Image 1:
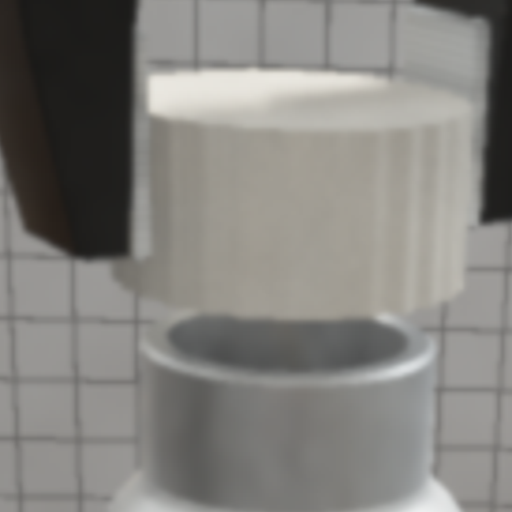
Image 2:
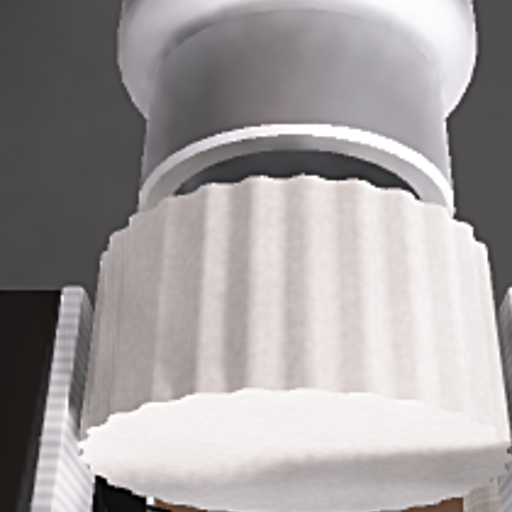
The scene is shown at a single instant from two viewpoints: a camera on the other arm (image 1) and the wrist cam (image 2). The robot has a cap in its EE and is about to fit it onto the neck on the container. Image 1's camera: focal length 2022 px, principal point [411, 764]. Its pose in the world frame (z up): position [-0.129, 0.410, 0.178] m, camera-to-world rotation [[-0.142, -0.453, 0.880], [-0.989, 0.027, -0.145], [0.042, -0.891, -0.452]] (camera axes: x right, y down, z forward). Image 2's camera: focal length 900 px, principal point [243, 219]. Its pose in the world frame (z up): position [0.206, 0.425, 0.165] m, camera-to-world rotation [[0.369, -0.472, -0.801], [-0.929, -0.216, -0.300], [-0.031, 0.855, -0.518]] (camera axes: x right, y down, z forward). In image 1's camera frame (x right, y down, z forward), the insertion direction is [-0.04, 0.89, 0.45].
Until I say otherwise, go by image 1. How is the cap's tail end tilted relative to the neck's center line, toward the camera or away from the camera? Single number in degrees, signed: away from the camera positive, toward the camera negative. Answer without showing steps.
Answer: 0

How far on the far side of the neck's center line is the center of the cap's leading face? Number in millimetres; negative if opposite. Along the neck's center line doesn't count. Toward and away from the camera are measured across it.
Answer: 0
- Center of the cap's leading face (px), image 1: [287, 275]
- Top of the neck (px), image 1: [288, 337]
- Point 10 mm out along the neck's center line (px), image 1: [289, 257]
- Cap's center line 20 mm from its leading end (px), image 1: [290, 107]
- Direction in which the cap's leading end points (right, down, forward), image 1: [-0.04, 0.89, 0.45]
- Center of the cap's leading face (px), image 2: [292, 282]
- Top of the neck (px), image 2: [294, 224]
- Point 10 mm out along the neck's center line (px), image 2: [294, 300]
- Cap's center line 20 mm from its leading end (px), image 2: [293, 455]
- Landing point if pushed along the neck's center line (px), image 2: [293, 224]
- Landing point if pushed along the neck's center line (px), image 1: [287, 337]
